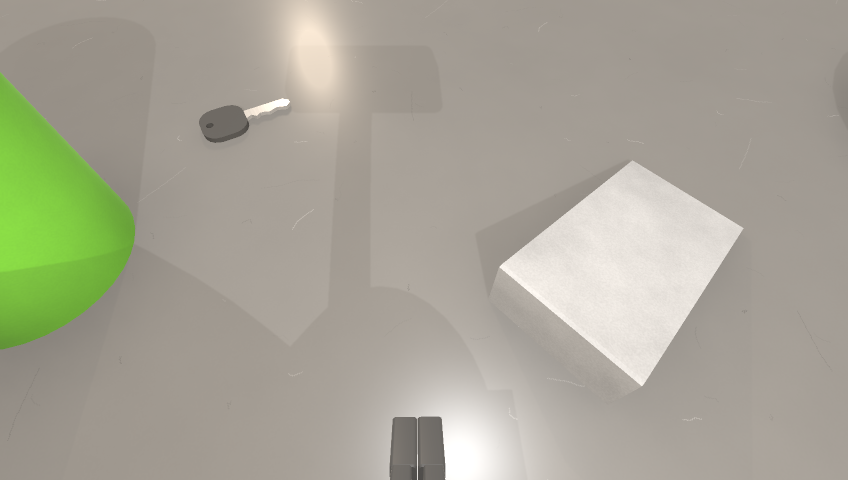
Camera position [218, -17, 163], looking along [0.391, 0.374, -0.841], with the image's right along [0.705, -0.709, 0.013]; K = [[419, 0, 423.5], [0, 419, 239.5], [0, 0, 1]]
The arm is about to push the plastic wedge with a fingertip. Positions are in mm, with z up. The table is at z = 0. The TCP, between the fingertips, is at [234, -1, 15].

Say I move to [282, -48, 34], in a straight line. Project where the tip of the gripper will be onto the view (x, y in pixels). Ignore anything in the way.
[647, 411]

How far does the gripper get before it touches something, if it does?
All the way

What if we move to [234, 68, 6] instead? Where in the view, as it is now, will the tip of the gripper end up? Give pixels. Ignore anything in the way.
[296, 299]
